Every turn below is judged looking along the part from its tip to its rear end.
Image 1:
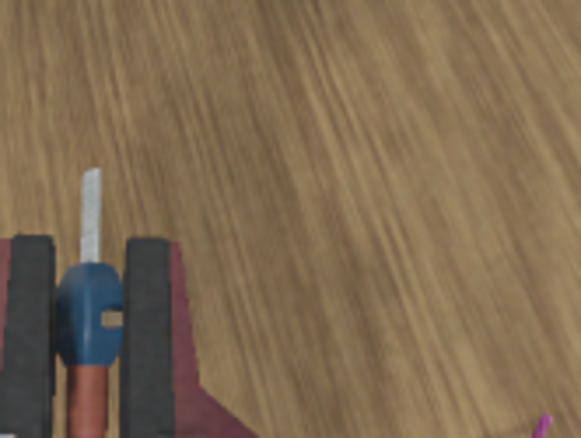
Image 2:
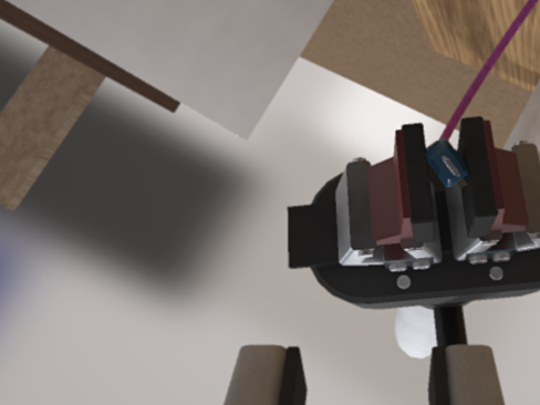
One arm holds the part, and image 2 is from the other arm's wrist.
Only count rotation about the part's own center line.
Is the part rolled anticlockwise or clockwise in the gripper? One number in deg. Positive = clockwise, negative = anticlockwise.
-30
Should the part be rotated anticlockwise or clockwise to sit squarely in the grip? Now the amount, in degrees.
Clockwise, 30°
